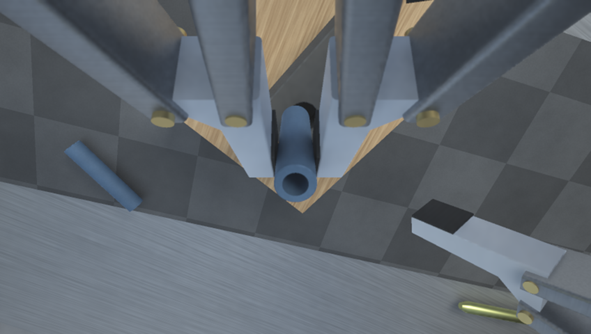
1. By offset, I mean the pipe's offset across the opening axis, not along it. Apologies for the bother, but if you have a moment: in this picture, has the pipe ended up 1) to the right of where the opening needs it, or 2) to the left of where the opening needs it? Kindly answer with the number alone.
2
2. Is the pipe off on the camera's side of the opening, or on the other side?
the camera's side
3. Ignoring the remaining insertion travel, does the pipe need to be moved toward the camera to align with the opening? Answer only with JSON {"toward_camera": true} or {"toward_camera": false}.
{"toward_camera": false}
